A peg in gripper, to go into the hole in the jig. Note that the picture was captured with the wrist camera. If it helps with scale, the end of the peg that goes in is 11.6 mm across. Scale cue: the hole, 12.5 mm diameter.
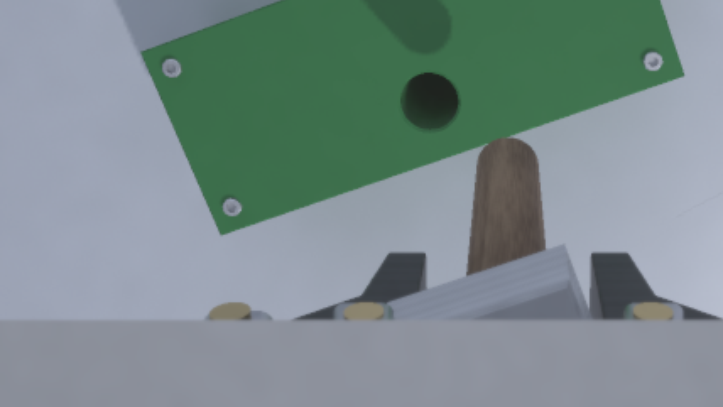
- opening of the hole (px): (429, 101)
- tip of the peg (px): (507, 166)
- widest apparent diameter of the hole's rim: 58 px
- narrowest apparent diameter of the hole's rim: 56 px
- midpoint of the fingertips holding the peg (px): (508, 288)
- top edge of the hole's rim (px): (428, 73)
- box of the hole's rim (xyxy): [400, 73, 458, 130]
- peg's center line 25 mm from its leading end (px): (507, 218)
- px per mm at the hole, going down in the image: 4.6
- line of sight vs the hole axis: 13 deg
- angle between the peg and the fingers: 0 deg
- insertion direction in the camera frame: [0.03, -0.21, 0.98]
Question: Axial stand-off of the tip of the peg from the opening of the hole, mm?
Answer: Unclear from nearly end-on: roughly 23 to 46 mm. A look from the side would help.
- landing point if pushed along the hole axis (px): (511, 130)
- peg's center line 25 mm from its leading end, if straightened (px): (503, 207)
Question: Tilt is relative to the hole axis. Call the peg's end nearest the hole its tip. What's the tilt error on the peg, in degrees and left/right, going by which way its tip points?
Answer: 2° left
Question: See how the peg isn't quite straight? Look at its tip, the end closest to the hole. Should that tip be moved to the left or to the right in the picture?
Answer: Right
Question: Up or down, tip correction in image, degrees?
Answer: Down 4°
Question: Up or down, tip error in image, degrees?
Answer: Up 4°
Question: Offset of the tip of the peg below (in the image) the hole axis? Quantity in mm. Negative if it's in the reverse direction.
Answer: 6
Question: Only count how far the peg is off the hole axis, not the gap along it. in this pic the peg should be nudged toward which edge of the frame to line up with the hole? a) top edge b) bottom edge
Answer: a
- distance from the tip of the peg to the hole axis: 19 mm
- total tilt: 5 deg
